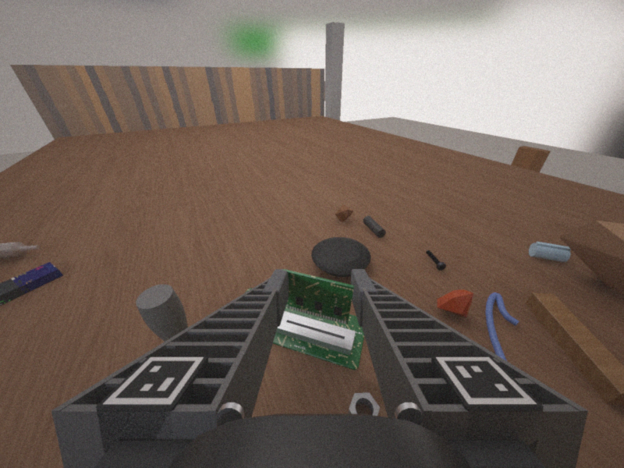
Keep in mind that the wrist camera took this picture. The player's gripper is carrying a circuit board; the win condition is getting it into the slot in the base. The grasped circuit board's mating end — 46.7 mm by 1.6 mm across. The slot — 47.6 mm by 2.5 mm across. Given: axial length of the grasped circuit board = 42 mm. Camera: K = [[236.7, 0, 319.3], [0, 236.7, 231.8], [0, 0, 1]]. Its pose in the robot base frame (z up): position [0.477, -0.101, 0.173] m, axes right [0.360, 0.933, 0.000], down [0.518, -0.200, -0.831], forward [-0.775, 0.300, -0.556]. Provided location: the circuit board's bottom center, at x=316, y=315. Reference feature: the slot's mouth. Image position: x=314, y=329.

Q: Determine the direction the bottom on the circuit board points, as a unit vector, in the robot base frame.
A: [-0.08, 0.01, -1.00]
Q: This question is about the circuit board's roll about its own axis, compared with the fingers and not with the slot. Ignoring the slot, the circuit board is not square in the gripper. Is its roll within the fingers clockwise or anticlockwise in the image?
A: Clockwise
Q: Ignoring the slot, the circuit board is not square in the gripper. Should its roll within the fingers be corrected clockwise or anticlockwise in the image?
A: Anticlockwise
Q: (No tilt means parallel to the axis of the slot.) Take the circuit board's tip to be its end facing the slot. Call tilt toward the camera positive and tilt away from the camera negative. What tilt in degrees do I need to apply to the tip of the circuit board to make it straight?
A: +5°
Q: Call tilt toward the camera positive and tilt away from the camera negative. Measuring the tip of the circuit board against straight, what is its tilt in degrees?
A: -5°
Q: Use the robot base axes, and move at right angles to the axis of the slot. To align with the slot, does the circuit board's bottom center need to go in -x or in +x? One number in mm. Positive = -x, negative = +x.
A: -1.0
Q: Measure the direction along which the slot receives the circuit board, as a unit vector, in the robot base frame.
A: [0.00, 0.00, -1.00]
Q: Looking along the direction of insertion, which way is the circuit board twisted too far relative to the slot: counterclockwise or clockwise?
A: counterclockwise
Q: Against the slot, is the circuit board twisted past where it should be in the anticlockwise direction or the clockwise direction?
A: anticlockwise
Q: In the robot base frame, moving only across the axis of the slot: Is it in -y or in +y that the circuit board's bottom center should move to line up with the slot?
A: -y
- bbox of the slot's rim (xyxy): [285, 319, 345, 339]
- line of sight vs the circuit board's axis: 32°
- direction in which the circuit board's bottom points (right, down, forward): [-0.02, 0.78, 0.62]
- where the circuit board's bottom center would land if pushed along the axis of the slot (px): x=317, y=327
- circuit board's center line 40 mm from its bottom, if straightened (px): x=316, y=276
